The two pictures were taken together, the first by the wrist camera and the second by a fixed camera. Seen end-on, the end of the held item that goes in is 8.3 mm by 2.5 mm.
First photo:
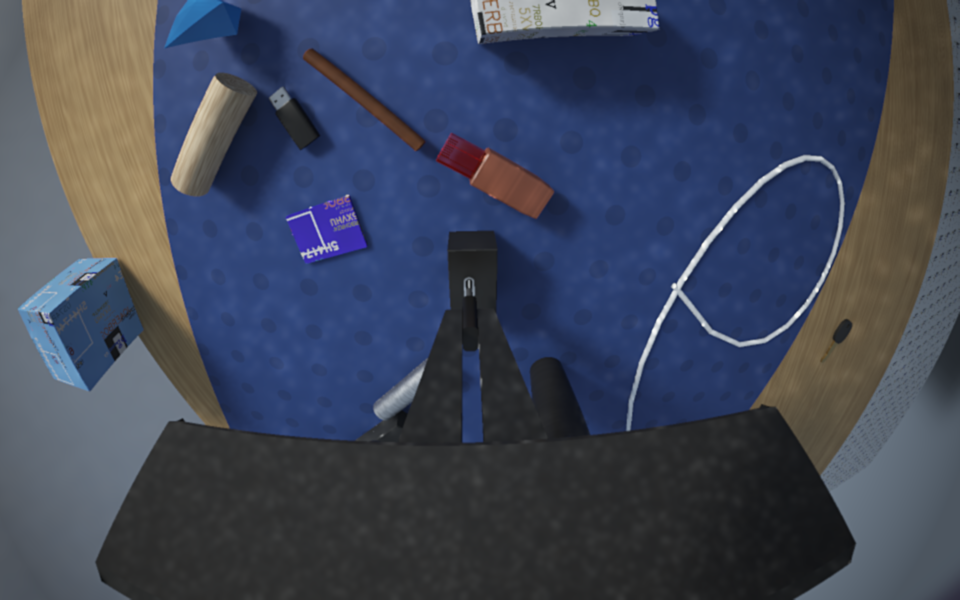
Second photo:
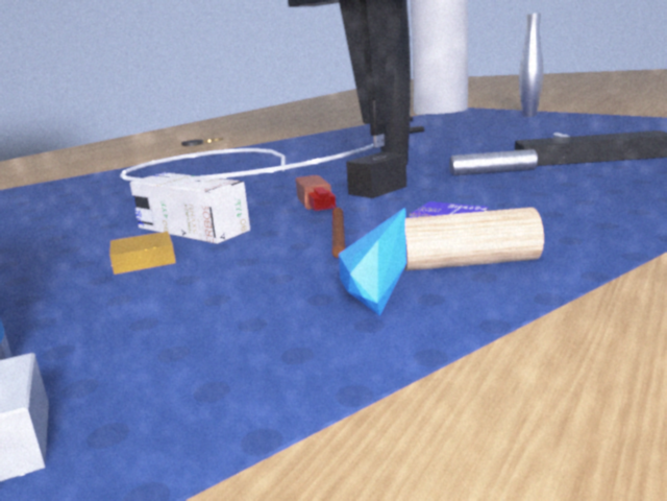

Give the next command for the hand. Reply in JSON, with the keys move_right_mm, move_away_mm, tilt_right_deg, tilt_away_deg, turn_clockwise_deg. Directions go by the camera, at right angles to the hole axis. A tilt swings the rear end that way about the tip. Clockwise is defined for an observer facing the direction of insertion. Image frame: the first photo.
{"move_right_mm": 0.0, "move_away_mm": 0.0, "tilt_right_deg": 0, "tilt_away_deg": 0, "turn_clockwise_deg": 0}

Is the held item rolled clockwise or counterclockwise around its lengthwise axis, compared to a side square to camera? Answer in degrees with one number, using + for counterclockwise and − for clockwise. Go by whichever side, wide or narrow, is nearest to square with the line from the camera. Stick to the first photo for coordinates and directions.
0.0
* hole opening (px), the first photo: (469, 288)
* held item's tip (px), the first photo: (469, 296)
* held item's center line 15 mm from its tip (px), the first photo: (469, 319)
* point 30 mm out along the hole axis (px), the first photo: (470, 333)
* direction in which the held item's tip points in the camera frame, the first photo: [-0.02, -0.53, 0.85]
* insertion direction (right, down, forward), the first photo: [-0.02, -0.53, 0.85]
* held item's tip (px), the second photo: (378, 146)
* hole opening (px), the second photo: (379, 157)
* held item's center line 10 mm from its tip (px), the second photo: (378, 129)
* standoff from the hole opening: 6.4 mm
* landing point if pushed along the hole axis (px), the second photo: (379, 157)
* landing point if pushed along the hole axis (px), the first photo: (469, 288)

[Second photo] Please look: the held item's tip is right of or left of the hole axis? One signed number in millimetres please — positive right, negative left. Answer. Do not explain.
0.0
